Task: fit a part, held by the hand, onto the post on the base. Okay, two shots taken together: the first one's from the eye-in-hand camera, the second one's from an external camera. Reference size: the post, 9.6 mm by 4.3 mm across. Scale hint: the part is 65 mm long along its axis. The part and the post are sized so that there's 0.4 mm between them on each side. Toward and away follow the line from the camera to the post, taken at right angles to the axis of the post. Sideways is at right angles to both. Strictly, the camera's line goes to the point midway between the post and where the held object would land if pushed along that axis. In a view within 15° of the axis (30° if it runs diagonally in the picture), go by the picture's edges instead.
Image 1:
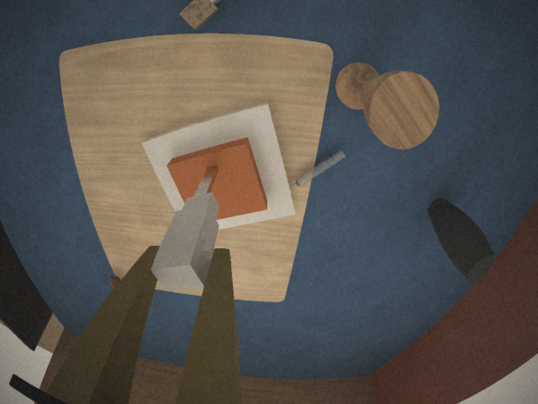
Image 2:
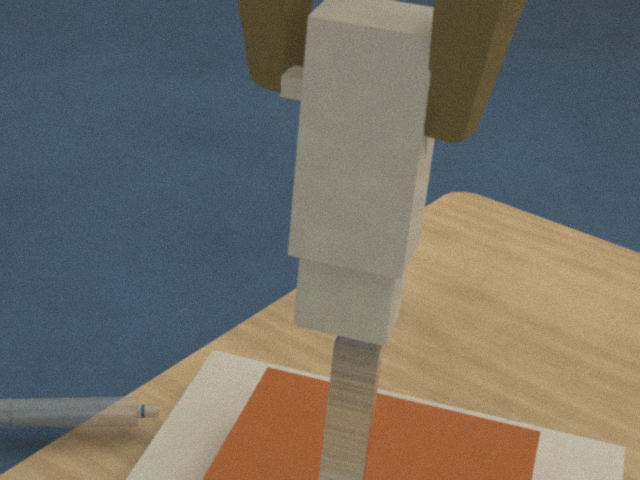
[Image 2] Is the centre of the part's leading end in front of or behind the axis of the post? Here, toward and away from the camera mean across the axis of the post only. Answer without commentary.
behind

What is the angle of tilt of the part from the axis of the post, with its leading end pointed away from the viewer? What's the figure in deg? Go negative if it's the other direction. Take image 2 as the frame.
-0.1

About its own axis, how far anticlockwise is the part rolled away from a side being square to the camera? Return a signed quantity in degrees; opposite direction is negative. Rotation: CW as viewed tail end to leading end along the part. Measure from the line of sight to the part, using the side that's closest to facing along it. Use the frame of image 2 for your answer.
-11.0

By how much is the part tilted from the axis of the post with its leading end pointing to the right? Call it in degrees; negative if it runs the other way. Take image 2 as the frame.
0.0

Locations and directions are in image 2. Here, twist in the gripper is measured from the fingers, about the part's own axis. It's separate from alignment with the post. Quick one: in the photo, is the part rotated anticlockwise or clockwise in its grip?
It's rotated anticlockwise in its grip.

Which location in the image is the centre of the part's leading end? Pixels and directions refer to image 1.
(203, 203)

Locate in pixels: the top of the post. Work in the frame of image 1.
(199, 200)

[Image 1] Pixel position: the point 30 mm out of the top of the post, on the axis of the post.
(189, 228)

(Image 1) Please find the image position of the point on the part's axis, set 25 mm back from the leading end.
(194, 227)

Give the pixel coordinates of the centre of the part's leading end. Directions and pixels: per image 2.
(346, 319)

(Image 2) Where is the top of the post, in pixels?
(359, 338)

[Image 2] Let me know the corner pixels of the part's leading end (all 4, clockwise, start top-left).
(311, 293), (399, 312), (385, 347), (292, 326)

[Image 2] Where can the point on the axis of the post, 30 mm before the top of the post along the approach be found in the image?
(375, 208)

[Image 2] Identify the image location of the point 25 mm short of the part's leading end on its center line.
(359, 211)

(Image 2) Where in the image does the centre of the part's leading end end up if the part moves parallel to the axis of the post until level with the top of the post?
(345, 333)

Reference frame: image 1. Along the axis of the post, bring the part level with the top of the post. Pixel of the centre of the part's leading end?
(204, 200)

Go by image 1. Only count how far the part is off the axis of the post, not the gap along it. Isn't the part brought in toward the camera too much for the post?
Yes
